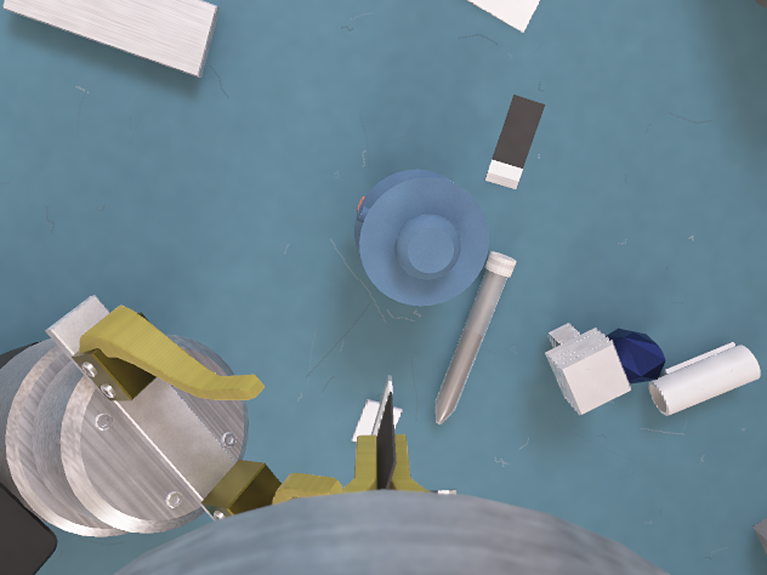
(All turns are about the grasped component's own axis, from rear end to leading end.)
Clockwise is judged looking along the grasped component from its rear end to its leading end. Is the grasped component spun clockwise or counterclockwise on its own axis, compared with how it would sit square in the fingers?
Clockwise
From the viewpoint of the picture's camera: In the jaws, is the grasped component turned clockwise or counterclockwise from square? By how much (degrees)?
Clockwise, 16°
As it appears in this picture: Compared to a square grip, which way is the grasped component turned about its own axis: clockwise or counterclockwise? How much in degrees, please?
Clockwise, 16°
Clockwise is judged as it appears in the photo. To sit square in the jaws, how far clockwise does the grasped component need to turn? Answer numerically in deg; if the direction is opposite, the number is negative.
-16
